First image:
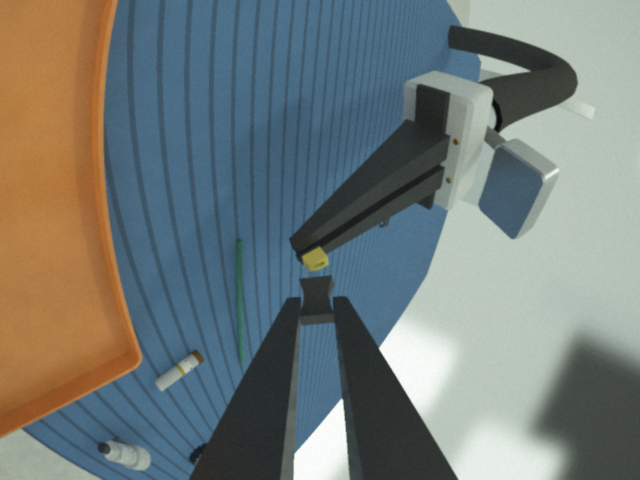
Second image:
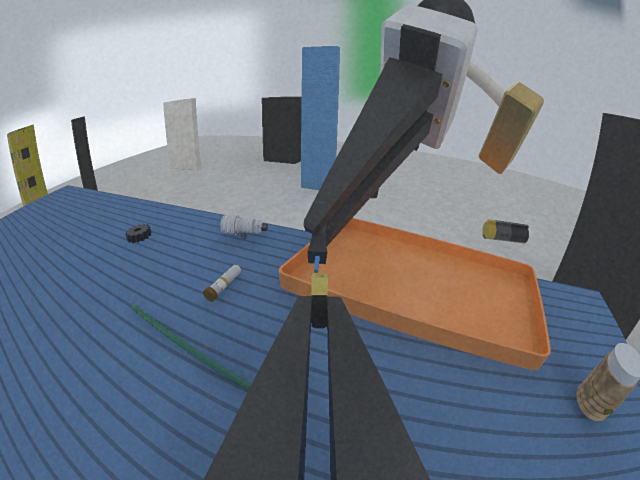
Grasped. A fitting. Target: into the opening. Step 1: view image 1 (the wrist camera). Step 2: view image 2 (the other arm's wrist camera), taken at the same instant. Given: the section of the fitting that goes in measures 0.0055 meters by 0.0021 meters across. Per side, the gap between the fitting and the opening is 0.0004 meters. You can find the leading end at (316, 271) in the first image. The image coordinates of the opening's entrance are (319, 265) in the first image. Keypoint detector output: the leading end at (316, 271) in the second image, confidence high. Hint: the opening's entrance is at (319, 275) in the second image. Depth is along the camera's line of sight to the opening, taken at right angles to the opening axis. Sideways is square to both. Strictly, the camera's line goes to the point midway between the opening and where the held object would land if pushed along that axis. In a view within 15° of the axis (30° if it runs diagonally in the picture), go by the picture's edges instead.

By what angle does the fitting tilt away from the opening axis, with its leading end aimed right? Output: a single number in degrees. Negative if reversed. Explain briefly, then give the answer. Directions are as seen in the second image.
Leading end at (316, 271)
10 mm back along its center line: (317, 251)
If it were straight, that would be at (316, 249)
The difference has a component of 1.2 px right
At about 2.19 px/mm, that's 1.2 / 2.19 = 0.5 mm
Its tail end leans asin(0.5 / 10) = 3° that way, so its leading end points left
=> -3

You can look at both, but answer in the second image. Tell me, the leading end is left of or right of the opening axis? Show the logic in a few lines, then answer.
Leading end at (316, 271), opening at (319, 275)
Gap along the axis ≈ 1.4 mm
Pushed straight in, it lands at (316, 274)
Its miss has a component of 3.5 px left
Scale that way ≈ 2.23 px/mm
Offset = 3.5 / 2.23 = 1.6 mm
=> left

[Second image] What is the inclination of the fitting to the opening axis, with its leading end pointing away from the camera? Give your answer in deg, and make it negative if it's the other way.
-29

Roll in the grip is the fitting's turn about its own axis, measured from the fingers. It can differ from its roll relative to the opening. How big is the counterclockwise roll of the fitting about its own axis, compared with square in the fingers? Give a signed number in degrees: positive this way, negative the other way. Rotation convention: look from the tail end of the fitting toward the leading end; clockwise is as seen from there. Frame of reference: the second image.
+9

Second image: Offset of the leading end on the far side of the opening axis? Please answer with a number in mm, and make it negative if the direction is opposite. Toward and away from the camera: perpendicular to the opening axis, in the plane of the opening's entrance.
+2.7

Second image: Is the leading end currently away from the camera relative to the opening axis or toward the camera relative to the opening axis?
away
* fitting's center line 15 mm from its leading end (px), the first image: (317, 296)
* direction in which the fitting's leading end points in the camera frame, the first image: [-0.02, -0.72, 0.69]
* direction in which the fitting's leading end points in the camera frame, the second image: [-0.06, 0.91, -0.41]
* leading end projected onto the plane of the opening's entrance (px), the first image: (315, 269)
